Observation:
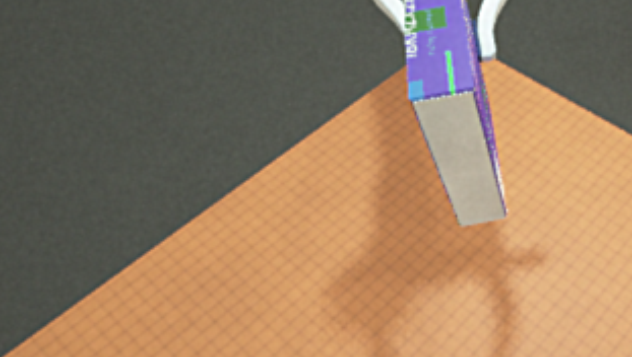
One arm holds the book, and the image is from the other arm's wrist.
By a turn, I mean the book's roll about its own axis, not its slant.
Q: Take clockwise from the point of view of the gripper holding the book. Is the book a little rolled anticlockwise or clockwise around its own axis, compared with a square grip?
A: clockwise

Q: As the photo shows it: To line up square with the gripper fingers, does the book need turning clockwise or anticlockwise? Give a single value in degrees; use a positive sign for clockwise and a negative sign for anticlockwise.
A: +4.1

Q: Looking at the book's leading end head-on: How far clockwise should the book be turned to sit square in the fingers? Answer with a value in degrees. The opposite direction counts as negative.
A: +4.1
